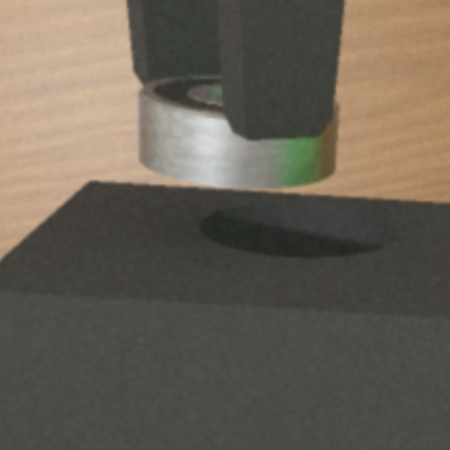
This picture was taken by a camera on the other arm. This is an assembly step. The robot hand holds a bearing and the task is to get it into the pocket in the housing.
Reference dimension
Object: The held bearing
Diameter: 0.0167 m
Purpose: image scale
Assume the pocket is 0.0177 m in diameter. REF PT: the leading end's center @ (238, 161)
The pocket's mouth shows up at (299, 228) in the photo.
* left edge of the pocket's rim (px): (199, 225)
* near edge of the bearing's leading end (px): (235, 188)
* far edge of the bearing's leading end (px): (241, 138)
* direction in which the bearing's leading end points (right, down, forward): [-0.09, 0.90, 0.43]
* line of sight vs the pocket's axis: 74°
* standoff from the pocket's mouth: 6.1 mm
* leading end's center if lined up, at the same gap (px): (301, 160)
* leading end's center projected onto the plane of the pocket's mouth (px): (238, 230)

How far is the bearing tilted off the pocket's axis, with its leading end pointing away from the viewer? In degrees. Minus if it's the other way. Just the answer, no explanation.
2

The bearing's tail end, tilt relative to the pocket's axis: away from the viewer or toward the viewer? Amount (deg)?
toward, 2°

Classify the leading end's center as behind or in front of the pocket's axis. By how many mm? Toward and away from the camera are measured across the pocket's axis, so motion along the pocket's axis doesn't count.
in front, 1.2 mm

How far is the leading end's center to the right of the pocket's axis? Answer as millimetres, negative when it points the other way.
-5.4

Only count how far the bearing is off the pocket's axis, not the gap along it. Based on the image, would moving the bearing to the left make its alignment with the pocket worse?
Yes
